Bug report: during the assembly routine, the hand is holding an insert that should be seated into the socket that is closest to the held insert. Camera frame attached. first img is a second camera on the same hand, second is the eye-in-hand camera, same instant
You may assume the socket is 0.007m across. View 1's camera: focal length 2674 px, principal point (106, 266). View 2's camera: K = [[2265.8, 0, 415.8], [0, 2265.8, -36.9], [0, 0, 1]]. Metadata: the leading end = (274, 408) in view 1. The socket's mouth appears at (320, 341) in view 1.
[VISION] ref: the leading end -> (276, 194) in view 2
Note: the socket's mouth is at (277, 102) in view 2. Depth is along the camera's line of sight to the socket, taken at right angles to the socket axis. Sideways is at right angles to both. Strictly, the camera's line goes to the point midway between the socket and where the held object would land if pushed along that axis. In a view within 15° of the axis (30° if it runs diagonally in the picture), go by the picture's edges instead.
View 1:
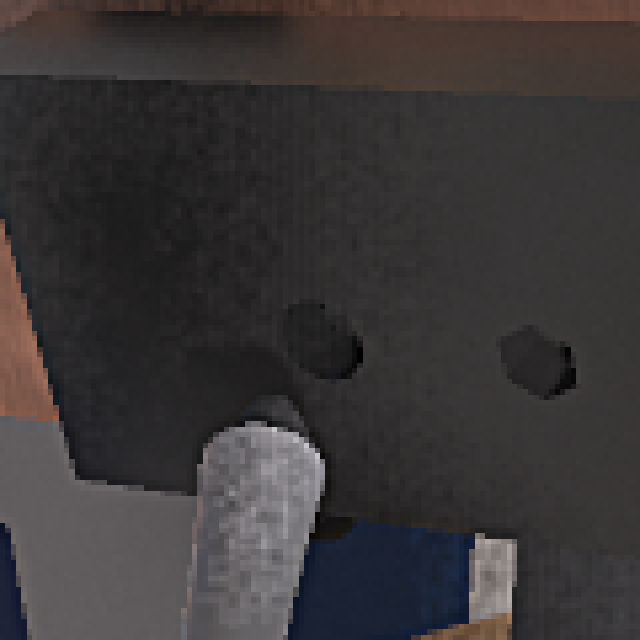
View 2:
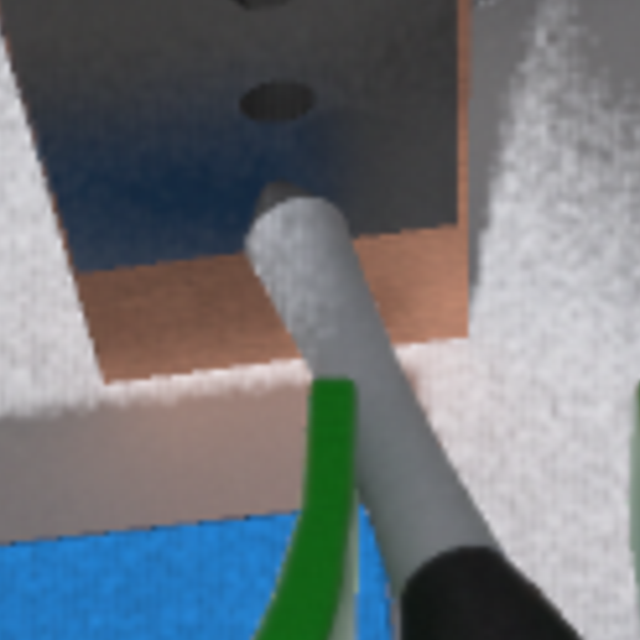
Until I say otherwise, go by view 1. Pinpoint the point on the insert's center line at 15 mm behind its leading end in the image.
(246, 564)

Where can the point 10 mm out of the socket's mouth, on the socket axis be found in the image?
(258, 413)

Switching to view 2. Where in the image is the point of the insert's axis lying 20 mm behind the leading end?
(347, 349)

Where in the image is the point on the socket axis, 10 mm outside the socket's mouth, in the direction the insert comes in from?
(288, 197)

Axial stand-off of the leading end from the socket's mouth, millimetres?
11 mm

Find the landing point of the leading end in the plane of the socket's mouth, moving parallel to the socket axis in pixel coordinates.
(264, 92)

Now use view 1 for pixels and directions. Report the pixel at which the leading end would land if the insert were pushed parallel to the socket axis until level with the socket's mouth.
(340, 332)

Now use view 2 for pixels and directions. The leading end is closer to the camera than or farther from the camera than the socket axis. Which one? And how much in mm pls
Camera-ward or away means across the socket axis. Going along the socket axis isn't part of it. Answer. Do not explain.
2 mm closer

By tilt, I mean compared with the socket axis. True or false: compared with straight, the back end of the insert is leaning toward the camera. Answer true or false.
true

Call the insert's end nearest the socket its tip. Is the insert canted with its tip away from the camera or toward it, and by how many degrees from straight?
Tip away from the camera, 18°

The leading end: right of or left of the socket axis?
Left

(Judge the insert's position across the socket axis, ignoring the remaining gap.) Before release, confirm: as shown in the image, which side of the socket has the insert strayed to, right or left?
Left

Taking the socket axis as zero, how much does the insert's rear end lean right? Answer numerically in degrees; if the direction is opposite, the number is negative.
12

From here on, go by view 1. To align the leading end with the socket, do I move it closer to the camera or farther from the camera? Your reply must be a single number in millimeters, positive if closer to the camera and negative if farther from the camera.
-2

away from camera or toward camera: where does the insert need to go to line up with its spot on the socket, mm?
away from camera, 2 mm
